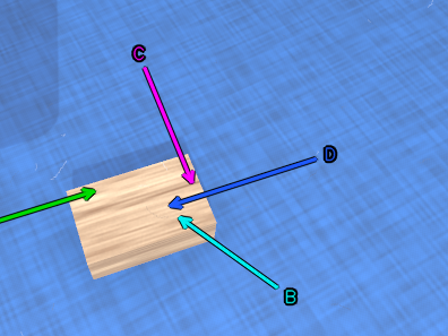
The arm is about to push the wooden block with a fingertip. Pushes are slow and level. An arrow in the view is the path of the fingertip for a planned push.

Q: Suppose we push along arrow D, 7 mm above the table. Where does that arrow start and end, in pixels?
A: From (315, 159) to (171, 205)

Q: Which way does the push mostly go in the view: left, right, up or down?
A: left

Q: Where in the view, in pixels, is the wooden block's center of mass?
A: (141, 215)

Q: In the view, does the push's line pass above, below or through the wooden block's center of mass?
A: Through it

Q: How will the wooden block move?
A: It slides along with almost no turn.
